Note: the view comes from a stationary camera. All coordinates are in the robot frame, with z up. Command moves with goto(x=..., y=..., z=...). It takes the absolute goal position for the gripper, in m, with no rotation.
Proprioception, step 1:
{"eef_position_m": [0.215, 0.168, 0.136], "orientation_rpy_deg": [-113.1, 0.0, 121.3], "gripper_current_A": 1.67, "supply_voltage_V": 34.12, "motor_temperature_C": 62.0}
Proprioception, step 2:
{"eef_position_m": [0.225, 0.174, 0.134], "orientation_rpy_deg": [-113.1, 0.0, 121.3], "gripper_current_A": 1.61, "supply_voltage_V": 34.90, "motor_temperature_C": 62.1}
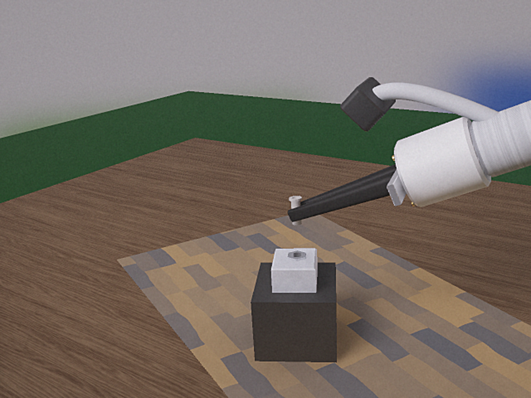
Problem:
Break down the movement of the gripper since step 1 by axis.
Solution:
[0.010, 0.006, -0.002]
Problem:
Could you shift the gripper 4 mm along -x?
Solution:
goto(x=0.221, y=0.174, z=0.134)
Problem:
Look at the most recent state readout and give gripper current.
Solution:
1.61 A
